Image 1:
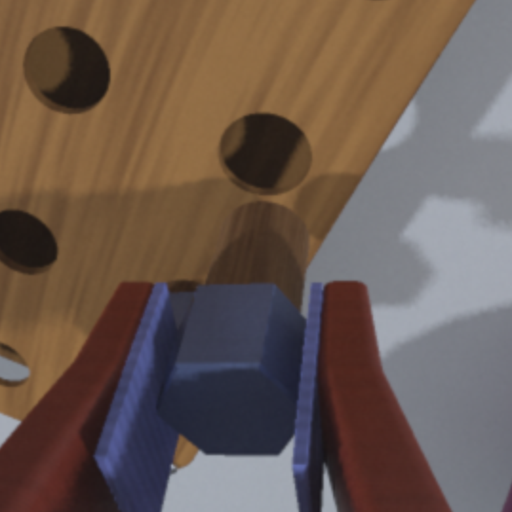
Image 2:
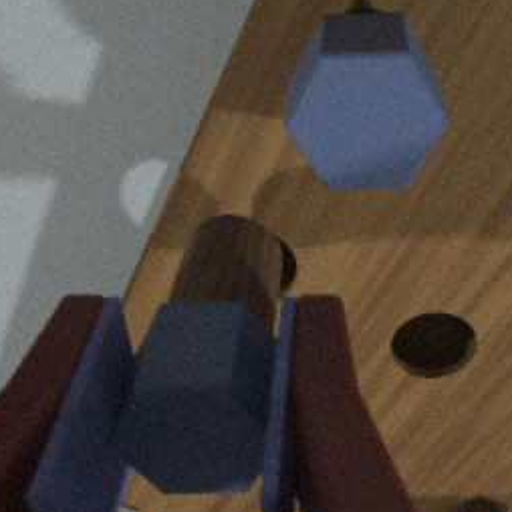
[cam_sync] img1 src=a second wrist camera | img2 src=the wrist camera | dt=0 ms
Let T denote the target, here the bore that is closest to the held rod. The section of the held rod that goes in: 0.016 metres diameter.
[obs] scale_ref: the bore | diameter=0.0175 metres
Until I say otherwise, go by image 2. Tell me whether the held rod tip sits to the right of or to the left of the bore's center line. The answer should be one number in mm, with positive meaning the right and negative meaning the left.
-3.2
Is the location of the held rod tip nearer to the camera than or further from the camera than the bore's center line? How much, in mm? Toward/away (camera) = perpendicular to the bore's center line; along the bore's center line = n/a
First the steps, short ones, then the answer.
Image 2: tip at x=234, y=256, bore at x=250, y=268
Image 1: tip at x=265, y=239, bore at x=264, y=155
Let g be the gap along the axis, d the offset away from image 2's camera, and s the offset to the right in image 2
s ≈ -3.2 mm
In image 2 it looks -1.4 mm out along the axis: 0.59 g + 0.81 d + 0.02 s = -1.4
In image 1 it looks 14.4 mm out along the axis: 0.49 g - 0.87 d + 0.06 s = 14.4
Solving: g = 11.7 mm, d = -10.2 mm
So: 10.2 mm nearer
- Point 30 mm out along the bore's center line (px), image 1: x=239, y=252
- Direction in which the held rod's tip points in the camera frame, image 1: [0.00, -0.64, 0.77]
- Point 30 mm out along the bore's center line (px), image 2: x=230, y=380
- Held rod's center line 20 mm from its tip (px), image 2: x=217, y=335
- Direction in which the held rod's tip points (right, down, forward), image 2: [0.00, -0.62, 0.79]
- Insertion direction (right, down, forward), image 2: [0.00, -0.62, 0.79]
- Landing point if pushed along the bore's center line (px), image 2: x=242, y=219
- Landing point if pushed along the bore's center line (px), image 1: x=272, y=203
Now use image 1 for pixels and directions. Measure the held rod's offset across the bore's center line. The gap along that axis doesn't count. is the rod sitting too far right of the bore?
yes
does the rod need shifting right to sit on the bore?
no
